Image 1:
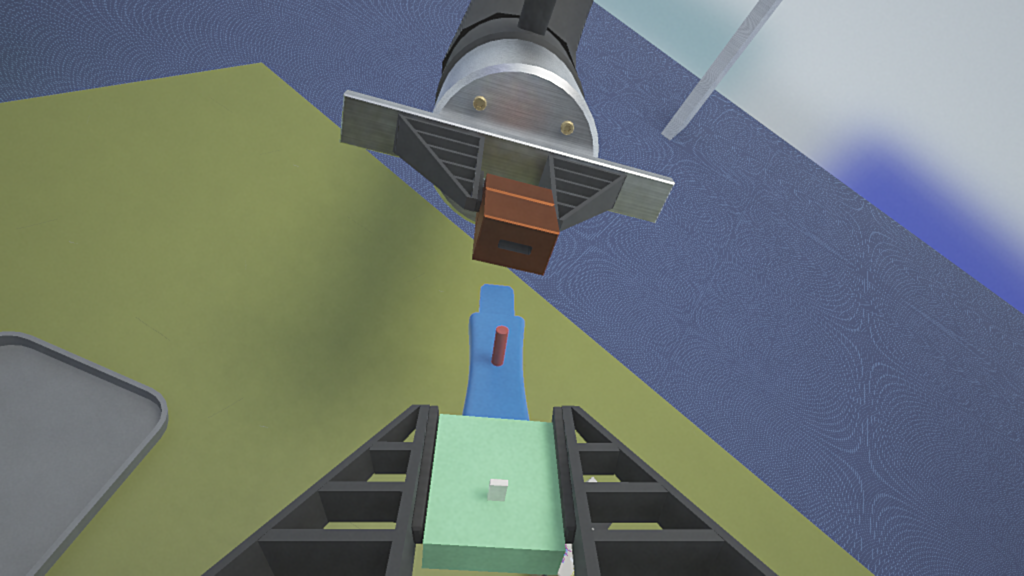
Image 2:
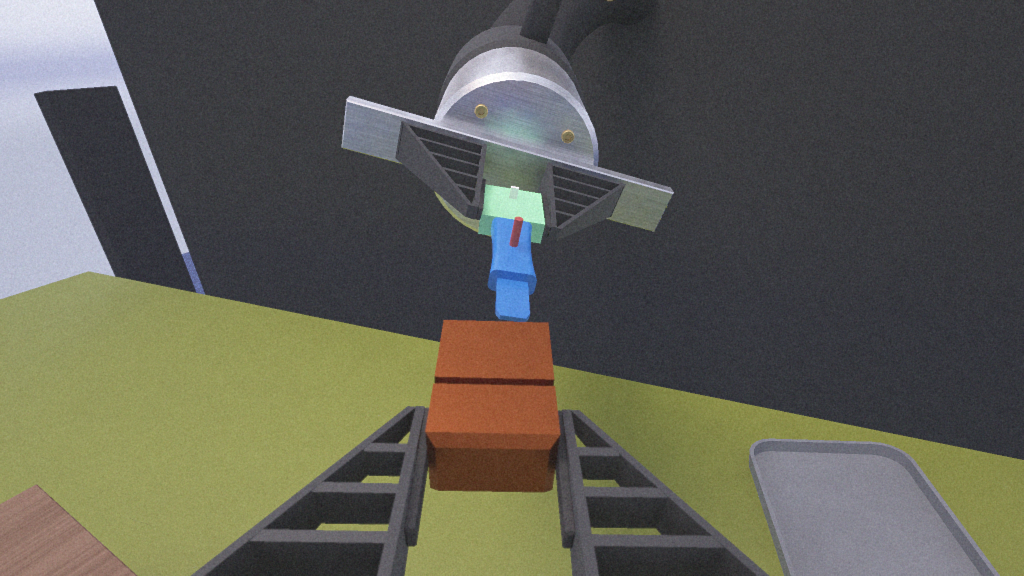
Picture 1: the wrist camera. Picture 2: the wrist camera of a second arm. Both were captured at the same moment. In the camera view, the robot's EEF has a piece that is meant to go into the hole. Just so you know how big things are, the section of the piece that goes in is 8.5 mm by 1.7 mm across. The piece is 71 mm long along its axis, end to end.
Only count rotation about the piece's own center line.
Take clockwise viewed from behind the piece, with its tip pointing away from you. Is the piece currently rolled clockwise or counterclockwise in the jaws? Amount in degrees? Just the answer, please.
Clockwise, 6°

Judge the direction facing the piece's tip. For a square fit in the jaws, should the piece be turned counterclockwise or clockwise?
Clockwise
